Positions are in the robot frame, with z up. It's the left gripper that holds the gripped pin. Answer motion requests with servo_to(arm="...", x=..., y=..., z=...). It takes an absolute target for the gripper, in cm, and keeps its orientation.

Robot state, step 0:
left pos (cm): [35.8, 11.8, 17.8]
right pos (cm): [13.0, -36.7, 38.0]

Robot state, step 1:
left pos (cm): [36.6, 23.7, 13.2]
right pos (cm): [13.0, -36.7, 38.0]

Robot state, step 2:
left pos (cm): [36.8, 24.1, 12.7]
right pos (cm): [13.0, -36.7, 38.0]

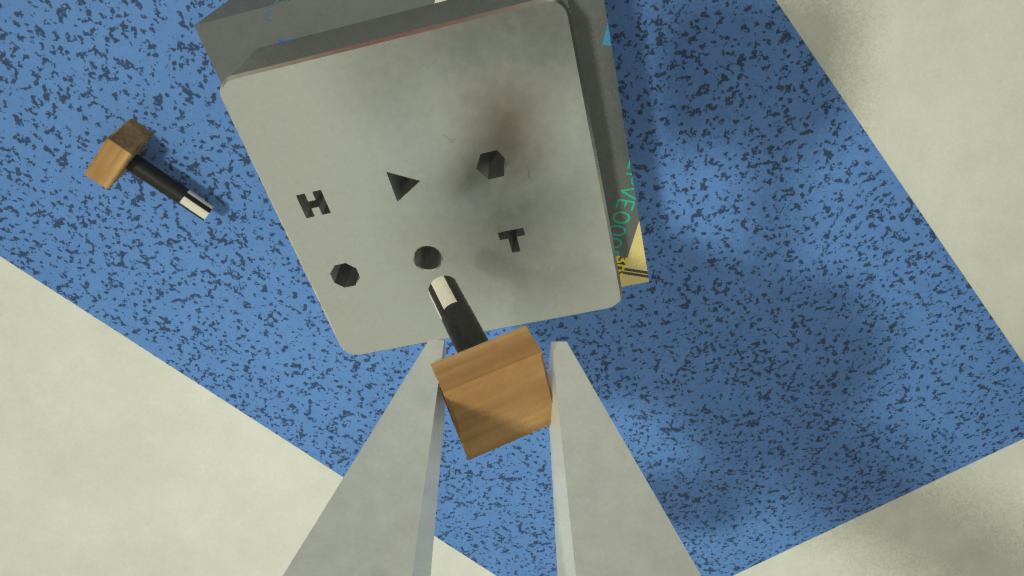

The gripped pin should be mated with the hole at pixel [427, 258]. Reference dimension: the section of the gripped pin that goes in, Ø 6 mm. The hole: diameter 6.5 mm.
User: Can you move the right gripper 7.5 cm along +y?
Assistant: servo_to(arm="right", x=13.0, y=-29.2, z=38.0)
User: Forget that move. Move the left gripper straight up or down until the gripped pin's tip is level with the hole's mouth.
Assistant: servo_to(arm="left", x=36.8, y=24.1, z=10.2)
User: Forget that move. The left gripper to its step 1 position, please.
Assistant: servo_to(arm="left", x=36.6, y=23.7, z=13.2)
